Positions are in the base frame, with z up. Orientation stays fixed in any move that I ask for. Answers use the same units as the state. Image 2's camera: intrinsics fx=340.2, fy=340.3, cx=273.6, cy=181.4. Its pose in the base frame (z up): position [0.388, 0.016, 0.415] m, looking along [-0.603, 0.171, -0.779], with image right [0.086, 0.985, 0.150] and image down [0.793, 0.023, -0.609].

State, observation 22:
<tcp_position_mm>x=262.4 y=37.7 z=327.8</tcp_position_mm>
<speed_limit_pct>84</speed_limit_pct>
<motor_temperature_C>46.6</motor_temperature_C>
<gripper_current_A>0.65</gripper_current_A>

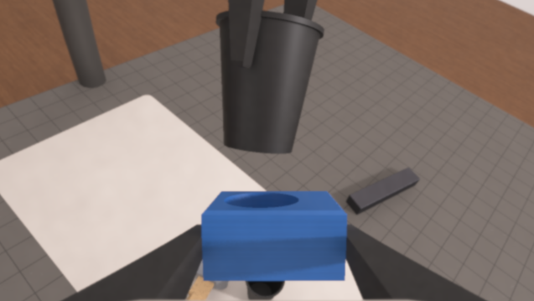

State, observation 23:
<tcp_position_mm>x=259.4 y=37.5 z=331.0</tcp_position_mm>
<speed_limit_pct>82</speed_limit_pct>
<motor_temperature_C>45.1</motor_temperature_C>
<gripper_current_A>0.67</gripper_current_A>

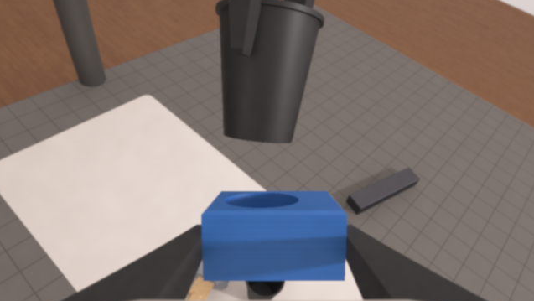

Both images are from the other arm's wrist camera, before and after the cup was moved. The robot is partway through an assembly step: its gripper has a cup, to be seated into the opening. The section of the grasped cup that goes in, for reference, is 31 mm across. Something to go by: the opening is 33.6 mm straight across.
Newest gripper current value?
0.67 A
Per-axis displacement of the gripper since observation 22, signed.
x=-3.0 y=-0.2 z=3.2
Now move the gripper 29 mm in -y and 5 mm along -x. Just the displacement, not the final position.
x=-5.0 y=-29.0 z=0.0
